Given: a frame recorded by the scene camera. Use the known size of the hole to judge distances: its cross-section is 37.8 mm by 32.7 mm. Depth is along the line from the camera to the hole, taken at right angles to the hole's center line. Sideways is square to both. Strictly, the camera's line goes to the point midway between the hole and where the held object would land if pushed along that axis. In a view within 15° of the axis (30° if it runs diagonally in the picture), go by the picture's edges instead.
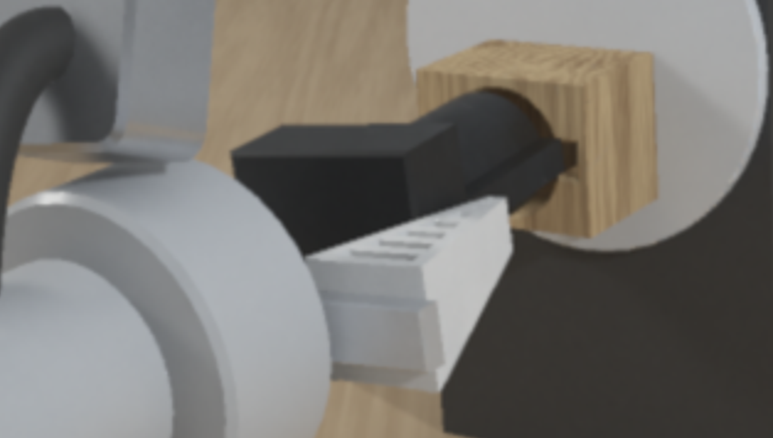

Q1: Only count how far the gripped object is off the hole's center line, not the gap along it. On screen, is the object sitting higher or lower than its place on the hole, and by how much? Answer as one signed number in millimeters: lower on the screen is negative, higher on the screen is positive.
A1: +1.5 mm
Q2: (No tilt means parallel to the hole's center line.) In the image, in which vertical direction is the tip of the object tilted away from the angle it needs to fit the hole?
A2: Up
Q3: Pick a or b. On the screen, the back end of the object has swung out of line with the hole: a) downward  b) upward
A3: a
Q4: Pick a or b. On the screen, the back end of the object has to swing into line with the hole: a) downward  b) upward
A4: b
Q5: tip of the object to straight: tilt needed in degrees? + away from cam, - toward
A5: -6°
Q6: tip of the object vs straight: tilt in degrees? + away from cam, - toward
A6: +6°
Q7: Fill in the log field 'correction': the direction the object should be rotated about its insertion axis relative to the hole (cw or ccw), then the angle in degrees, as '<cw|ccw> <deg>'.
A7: cw 4
